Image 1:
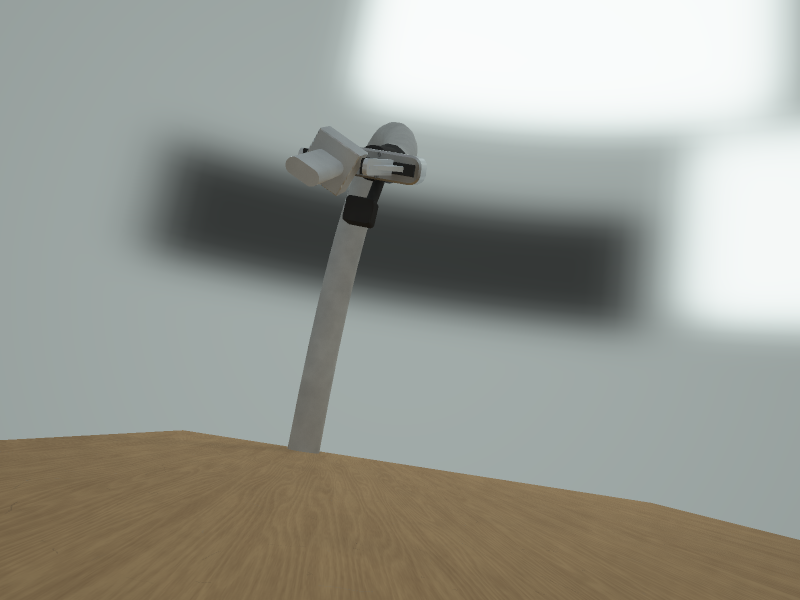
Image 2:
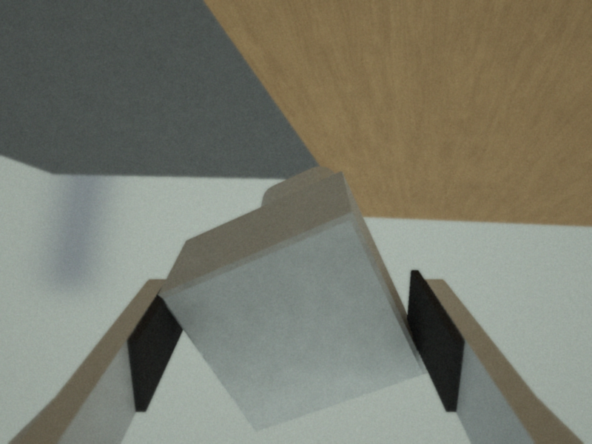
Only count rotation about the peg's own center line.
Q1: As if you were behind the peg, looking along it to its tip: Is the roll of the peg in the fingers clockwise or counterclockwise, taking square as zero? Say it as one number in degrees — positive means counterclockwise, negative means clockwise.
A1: +26

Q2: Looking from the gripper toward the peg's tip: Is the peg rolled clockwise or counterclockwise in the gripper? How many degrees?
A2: counterclockwise, 26°

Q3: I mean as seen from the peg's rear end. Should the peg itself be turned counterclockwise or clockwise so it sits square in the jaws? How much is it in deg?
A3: clockwise, 26°

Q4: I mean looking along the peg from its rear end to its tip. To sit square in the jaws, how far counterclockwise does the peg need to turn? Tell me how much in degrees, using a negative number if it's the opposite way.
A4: -26
